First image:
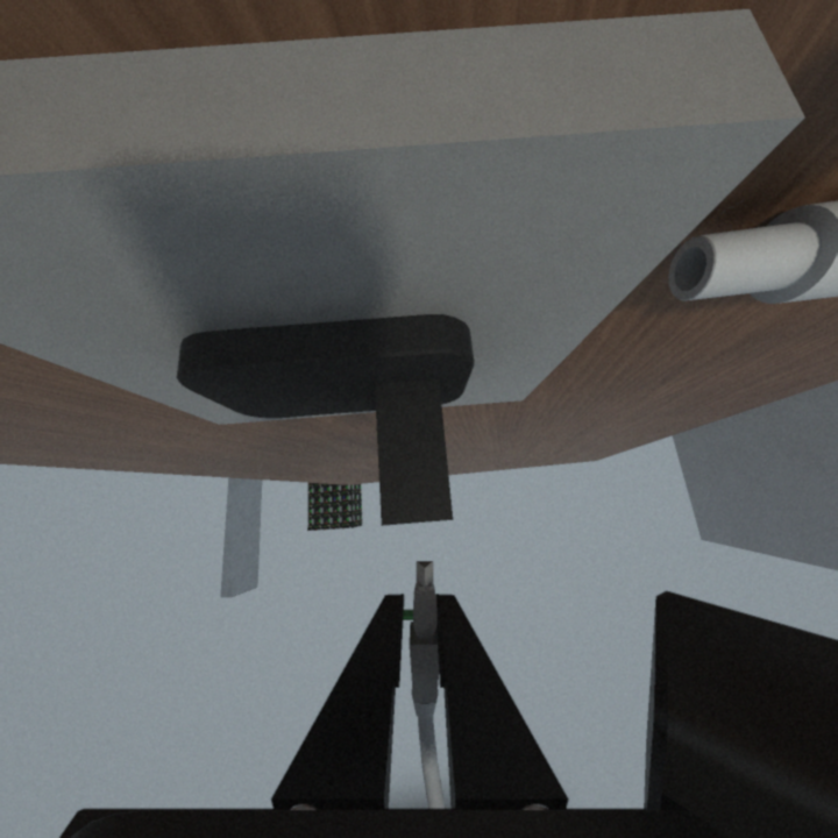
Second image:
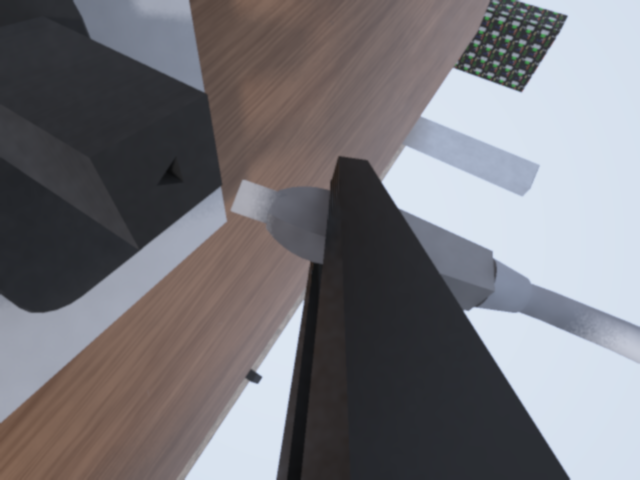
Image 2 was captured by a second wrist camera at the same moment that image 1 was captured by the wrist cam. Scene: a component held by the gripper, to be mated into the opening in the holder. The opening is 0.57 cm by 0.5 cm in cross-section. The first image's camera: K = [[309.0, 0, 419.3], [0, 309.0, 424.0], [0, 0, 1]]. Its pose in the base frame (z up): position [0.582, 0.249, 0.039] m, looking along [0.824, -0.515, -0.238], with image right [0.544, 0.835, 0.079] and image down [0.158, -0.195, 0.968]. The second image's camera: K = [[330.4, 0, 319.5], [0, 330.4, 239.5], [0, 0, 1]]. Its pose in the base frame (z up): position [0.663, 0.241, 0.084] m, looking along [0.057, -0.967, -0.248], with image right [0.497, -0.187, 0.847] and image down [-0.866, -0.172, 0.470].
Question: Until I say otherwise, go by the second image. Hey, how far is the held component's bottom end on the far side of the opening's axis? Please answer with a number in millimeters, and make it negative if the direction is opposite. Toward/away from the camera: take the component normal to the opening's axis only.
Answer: 0.1
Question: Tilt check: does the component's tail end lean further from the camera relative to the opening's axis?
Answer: Yes
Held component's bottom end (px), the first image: [424, 563]
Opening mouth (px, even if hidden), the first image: [417, 520]
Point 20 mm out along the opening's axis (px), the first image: [423, 593]
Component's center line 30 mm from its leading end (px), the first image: [424, 662]
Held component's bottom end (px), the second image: [238, 197]
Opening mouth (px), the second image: [172, 174]
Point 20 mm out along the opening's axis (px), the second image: [271, 231]
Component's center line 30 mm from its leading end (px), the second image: [423, 261]
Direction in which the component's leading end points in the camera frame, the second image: [-0.94, -0.33, 0.02]
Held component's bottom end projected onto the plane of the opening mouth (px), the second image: [179, 164]
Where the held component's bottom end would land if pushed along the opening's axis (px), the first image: [421, 519]
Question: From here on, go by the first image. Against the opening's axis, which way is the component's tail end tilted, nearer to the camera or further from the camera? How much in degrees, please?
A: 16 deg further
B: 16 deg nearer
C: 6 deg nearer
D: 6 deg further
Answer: A
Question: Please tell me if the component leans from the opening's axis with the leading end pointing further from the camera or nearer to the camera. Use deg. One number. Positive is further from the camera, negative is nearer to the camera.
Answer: -16
